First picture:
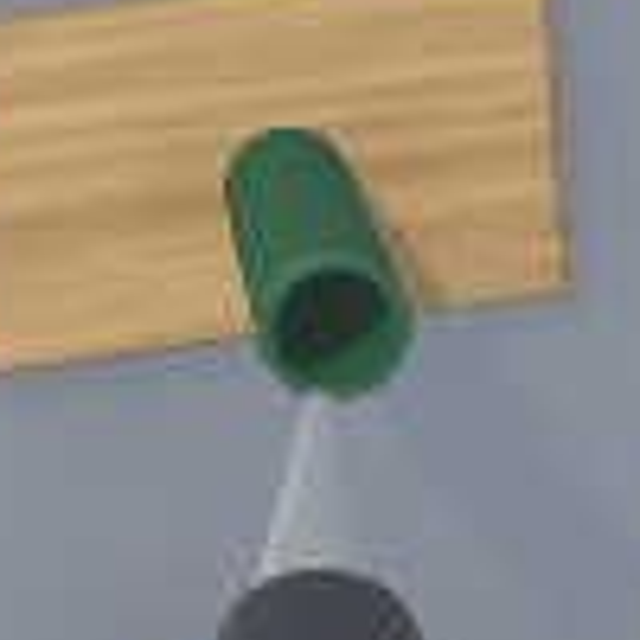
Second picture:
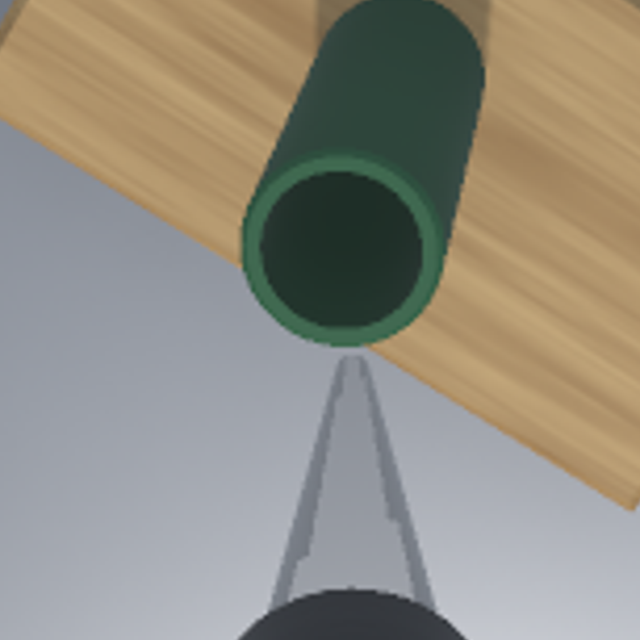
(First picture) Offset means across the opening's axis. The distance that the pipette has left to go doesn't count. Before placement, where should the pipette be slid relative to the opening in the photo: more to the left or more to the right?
It should be slid more to the right.
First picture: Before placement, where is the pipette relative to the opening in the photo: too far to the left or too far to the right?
It's too far to the left.
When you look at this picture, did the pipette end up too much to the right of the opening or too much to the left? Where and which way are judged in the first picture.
left
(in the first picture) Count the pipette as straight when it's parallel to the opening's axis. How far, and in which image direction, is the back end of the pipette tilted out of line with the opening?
6° to the left
